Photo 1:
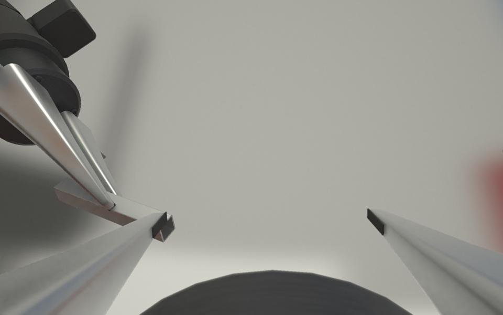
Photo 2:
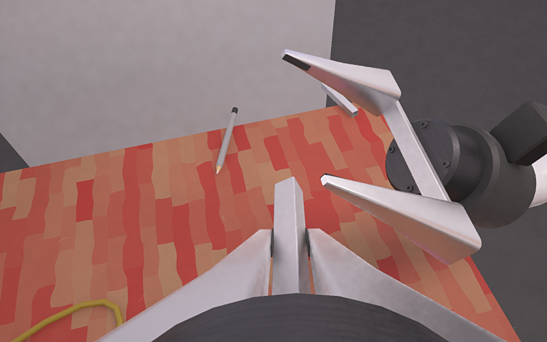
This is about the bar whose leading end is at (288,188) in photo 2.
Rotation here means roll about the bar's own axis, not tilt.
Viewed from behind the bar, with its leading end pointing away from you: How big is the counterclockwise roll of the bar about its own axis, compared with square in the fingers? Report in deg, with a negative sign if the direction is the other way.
25
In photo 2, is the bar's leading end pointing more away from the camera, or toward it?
away
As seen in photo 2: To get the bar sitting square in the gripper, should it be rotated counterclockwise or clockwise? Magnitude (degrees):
25 degrees clockwise
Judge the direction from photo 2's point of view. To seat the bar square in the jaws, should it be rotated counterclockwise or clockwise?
clockwise
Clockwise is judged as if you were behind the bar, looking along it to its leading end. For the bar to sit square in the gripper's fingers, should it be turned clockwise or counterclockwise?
clockwise
